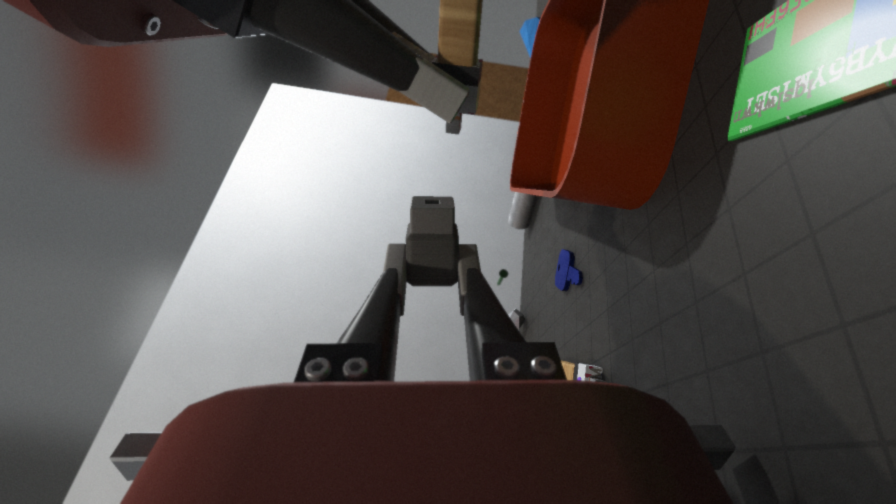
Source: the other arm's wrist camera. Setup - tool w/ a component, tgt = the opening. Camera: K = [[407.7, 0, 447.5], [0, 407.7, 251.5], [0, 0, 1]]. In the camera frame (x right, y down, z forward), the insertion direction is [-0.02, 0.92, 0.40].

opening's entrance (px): (432,201)
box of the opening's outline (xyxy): [425, 199, 439, 203]
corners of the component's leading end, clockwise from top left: (447,126), (461,128), (459,135), (445,133)
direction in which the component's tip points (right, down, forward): [-0.05, 0.72, 0.69]
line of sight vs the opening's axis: 74°
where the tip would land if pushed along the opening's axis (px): (451,200)
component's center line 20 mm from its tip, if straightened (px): (454,59)
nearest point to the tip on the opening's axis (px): (432,131)
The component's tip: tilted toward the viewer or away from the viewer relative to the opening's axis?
away
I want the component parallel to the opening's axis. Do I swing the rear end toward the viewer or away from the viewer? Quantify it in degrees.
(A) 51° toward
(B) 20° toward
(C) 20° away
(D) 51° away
C
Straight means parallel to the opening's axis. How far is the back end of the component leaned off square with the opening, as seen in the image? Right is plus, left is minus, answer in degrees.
2°
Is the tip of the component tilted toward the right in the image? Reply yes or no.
no
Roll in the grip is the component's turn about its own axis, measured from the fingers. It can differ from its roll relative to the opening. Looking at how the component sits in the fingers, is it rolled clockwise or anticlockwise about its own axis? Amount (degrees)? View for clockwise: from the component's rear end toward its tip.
Can't tell exactly from this view: probably between 23° clockwise and 11° anticlockwise. A closer look or another angle would help.
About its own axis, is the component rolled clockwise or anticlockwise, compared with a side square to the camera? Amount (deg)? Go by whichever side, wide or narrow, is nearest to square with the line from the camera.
Unclear from this view: somewhere between 22° clockwise and 12° anticlockwise. I'd look again from closer, or from another side.
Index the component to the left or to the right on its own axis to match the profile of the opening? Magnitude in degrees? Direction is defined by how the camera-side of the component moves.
Unclear from this view: probably between 15° left and 19° right. A closer look or another angle would help.
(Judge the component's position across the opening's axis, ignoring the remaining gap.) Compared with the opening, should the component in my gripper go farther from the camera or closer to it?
It should go closer to the camera.
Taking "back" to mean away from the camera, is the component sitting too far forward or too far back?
too far back
